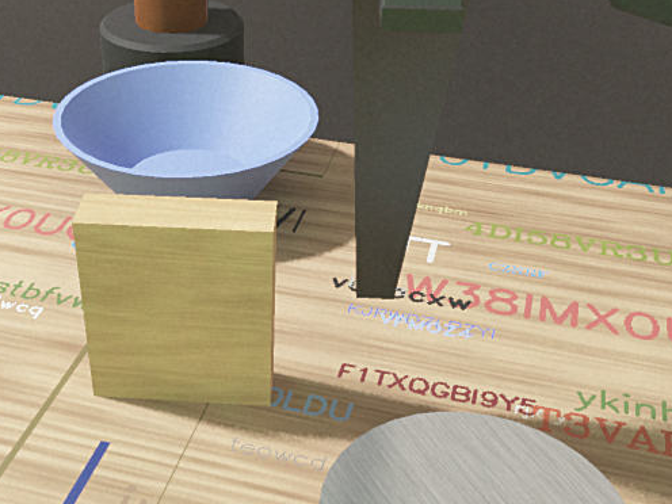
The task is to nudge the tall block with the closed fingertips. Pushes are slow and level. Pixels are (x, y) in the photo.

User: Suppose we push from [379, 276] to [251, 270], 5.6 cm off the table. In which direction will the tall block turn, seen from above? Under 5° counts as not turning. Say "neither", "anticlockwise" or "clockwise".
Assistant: neither
